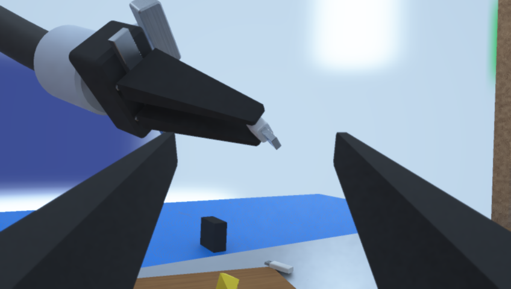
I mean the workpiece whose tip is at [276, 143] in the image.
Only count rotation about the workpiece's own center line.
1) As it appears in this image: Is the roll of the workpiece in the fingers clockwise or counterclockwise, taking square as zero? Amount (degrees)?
15 degrees counterclockwise
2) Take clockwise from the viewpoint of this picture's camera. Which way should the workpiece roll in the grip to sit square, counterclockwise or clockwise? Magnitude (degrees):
15 degrees clockwise
